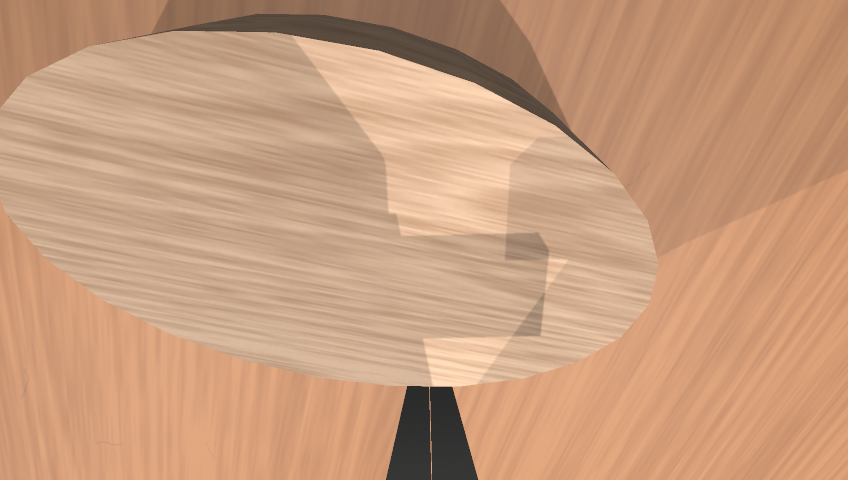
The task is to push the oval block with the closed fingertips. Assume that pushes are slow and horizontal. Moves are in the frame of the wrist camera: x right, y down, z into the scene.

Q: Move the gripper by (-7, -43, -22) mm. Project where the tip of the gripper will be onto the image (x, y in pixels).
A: (402, 233)

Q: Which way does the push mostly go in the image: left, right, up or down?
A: up

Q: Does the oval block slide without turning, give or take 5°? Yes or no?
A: No

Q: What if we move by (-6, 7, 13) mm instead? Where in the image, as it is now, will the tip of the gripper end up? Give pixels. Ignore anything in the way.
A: (409, 398)

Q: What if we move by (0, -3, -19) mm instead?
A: (430, 398)
